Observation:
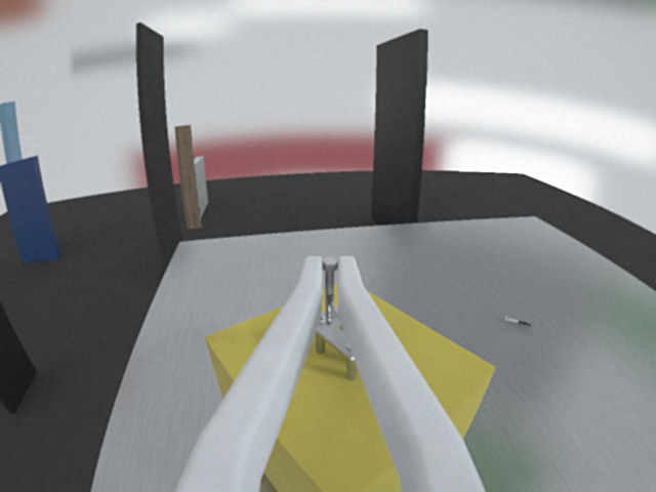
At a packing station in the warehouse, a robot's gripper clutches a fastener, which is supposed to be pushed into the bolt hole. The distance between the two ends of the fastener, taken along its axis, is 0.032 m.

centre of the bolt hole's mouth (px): (343, 327)
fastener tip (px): (329, 323)
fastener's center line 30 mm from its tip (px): (329, 264)
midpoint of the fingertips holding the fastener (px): (330, 273)
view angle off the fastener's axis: 52°
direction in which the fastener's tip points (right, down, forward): [-0.01, 0.90, 0.43]
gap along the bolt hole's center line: 9.0 mm
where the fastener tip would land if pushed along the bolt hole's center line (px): (329, 338)

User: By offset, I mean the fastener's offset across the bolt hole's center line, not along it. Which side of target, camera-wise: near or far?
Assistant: Near.

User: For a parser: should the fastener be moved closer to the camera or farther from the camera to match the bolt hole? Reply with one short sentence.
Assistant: It should be moved farther from the camera.

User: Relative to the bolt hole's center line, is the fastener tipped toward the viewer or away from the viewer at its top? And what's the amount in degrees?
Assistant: 0°
